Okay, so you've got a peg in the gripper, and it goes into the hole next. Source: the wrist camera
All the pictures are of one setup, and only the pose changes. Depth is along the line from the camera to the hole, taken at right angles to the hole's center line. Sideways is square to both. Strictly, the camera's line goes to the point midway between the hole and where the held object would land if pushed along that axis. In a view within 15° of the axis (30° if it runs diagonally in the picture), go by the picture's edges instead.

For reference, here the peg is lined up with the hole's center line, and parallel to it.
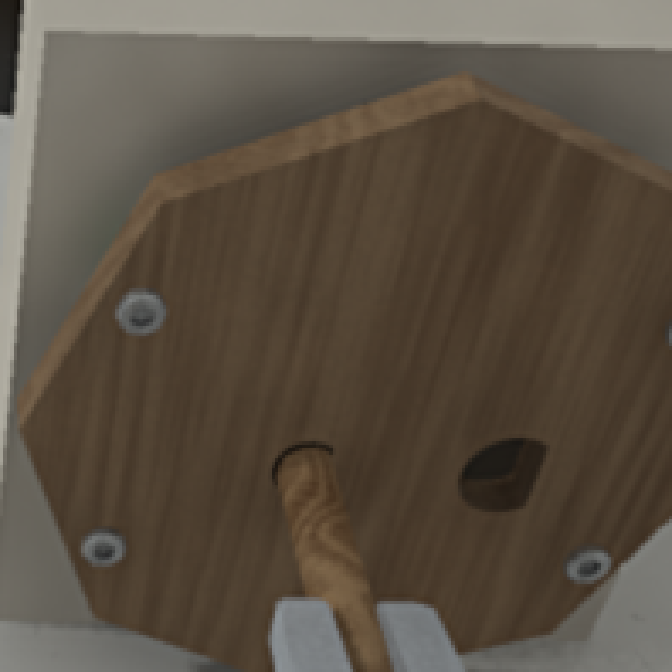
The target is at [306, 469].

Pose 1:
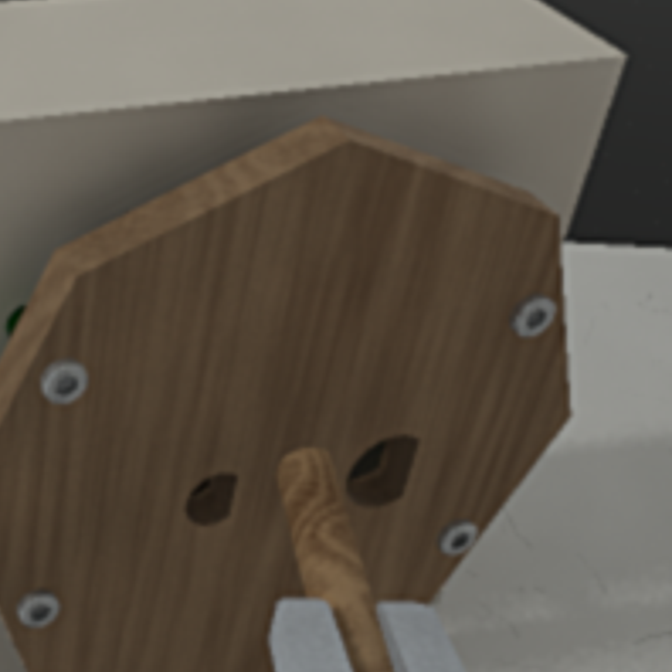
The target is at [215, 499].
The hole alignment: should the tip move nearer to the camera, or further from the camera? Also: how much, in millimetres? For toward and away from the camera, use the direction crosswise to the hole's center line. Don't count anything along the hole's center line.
2 mm further

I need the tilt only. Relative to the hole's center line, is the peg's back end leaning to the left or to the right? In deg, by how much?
14.6° left

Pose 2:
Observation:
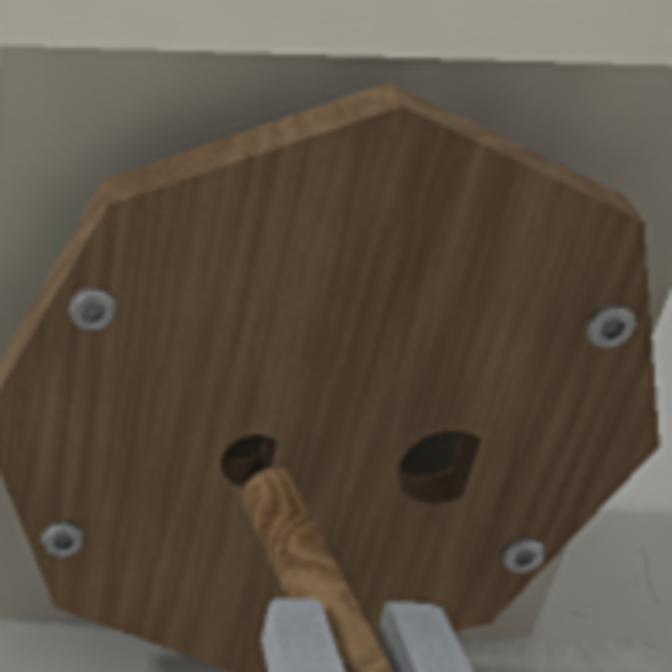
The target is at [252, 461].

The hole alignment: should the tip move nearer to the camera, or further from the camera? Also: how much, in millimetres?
2 mm further

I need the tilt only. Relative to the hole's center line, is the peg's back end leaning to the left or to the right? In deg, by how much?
6.6° right

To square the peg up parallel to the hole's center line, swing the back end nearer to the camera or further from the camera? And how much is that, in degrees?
1.9° further

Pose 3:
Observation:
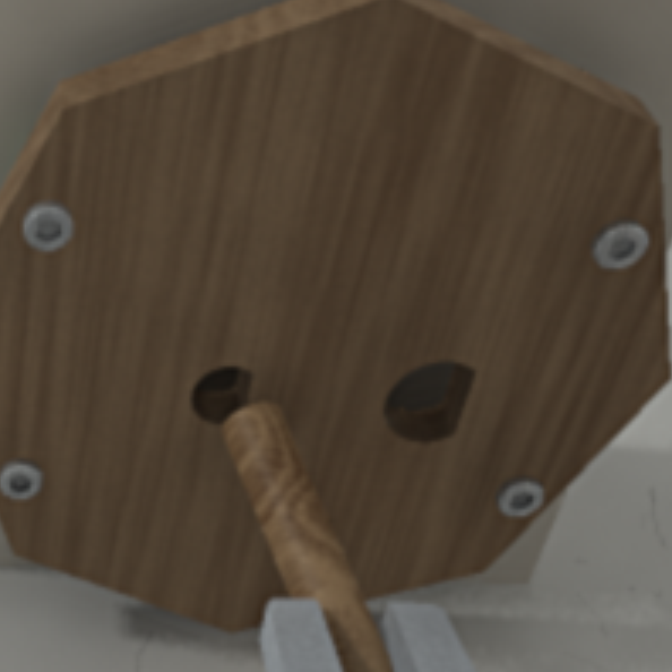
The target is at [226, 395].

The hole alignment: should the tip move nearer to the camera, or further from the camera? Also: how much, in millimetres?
3 mm nearer

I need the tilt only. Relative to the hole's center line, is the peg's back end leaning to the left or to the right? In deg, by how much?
8.3° right

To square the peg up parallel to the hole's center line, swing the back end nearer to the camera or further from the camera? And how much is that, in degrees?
21.6° nearer
